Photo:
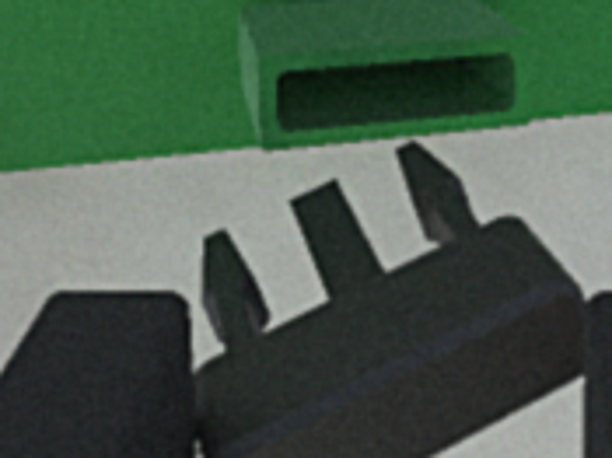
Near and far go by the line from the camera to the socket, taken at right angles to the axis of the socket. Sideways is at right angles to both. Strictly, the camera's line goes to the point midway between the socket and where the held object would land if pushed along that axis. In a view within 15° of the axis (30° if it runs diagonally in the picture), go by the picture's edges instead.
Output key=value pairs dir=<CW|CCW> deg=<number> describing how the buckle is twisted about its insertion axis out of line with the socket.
dir=CCW deg=19

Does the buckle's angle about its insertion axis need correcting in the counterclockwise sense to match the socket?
No.

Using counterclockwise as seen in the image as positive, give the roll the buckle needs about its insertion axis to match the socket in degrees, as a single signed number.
-19

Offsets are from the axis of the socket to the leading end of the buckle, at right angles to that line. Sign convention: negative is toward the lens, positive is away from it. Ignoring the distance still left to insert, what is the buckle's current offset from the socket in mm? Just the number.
4.1

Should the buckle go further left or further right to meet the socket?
right

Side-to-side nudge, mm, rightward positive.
14.4 mm

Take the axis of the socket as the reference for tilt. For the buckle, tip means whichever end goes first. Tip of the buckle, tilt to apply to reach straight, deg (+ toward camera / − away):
-3°

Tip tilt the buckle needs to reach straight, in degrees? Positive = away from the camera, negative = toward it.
+3°

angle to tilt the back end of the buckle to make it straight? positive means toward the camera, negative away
+3°

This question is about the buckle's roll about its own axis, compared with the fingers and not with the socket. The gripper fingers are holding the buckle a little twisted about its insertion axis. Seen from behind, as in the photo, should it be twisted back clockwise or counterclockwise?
Clockwise

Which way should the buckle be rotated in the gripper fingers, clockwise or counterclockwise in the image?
Clockwise
